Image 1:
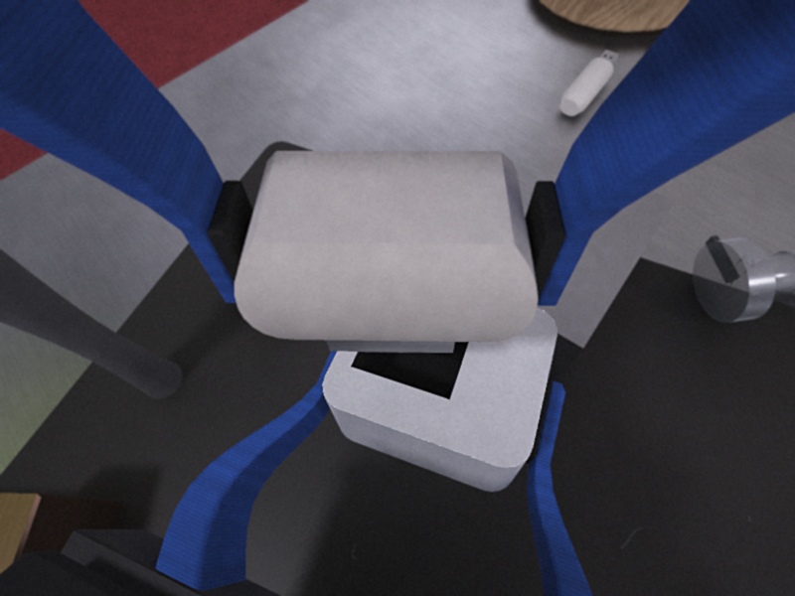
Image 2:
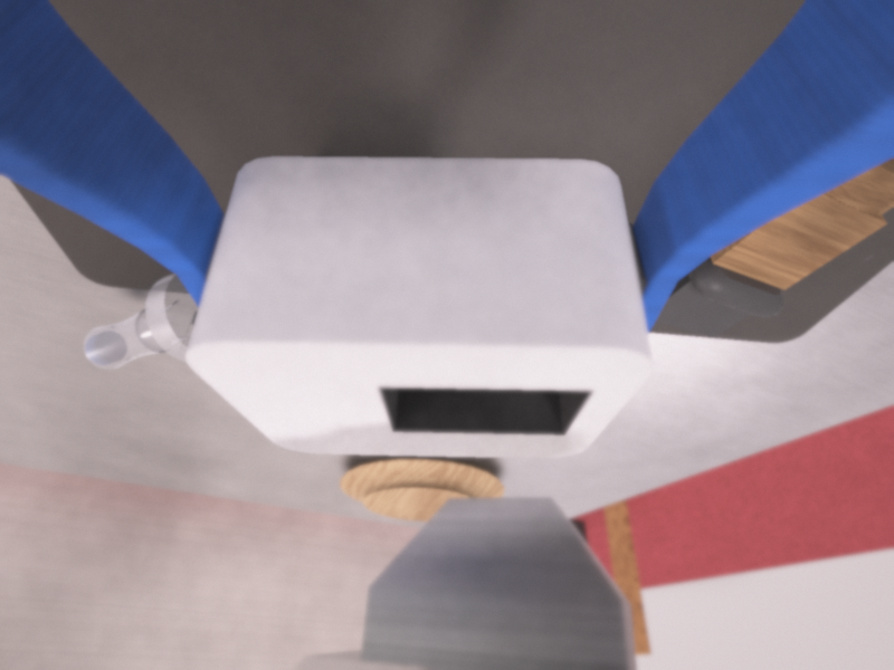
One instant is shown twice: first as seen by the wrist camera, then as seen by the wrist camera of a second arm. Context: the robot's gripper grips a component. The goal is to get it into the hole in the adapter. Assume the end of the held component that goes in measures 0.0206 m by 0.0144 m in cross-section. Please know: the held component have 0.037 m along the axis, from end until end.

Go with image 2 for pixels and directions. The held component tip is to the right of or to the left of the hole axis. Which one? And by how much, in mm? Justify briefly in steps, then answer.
Tip at (507, 504), hole at (481, 413)
Gap along the axis ≈ 10.3 mm
Pushed straight in, it lands at (504, 404)
Its miss has a component of 22.4 px to the right
Scale that way ≈ 9.14 px/mm
Offset = 22.4 / 9.14 = 2.5 mm
Answer: 2.5 mm right
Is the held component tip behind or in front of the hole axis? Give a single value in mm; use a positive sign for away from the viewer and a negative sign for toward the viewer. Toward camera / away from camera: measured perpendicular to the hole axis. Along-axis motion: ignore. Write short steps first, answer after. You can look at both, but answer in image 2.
Image 2: tip at (507, 504), hole at (481, 413)
Image 1: tip at (393, 336), hole at (411, 350)
Let g be the gap along the axis, d the offset away from image 2's camera, and s the offset to the right in image 2
s ≈ 2.4 mm
In image 2 it looks 8.8 mm out along the axis: 0.95 g + 0.33 d - 0.01 s = 8.8
In image 1 it looks 2.9 mm out along the axis: 0.46 g + 0.84 d + 0.28 s = 2.9
Solving: g = 10.3 mm, d = -3.0 mm
Answer: -3.0
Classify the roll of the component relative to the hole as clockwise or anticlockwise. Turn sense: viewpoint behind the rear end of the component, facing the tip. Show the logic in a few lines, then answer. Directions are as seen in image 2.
Across its tip, its midline runs from (460, 504) to (556, 504)
Matched to the hole, that would run from (457, 501) to (556, 507)
So it's rolled about 19° anticlockwise
Answer: anticlockwise
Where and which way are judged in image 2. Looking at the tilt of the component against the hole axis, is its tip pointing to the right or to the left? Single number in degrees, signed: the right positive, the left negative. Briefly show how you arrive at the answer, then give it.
Tip at (507, 504)
10 mm back along its center line: (507, 621)
If it were straight, that would be at (510, 621)
The difference has a component of 3.9 px to the left
At about 11.35 px/mm, that's 3.9 / 11.35 = 0.3 mm
Its rear end leans asin(0.3 / 10) = 2° that way, so its tip points to the right
Answer: 2
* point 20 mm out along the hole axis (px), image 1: (408, 298)
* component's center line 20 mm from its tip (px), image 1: (390, 274)
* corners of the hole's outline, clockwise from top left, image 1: (378, 309), (469, 336), (448, 397), (352, 365)
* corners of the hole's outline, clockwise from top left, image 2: (380, 387), (591, 391), (562, 434), (395, 431)
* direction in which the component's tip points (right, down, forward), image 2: [0.06, -0.88, 0.46]
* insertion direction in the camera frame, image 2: [0.02, -0.89, 0.46]
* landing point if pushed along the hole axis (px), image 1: (396, 360)
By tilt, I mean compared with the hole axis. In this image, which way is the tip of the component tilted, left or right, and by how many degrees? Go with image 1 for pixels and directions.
Left, 2 degrees
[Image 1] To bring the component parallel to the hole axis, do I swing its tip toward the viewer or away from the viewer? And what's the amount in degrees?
1 degree toward
